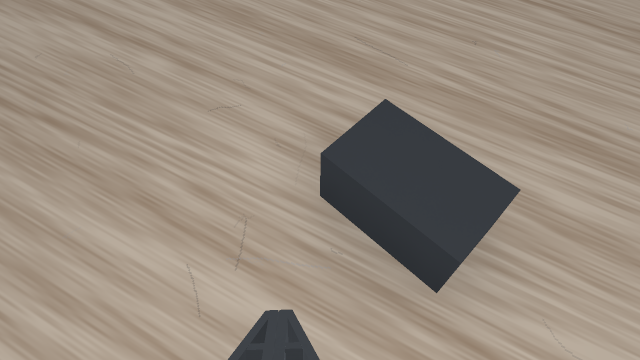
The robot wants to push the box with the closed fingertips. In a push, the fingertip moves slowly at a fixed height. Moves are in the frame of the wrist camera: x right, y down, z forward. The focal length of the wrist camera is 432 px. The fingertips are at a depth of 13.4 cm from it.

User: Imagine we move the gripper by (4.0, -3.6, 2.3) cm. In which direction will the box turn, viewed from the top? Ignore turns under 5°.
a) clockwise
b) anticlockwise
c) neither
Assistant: c

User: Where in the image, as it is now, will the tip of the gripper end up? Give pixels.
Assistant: (395, 203)
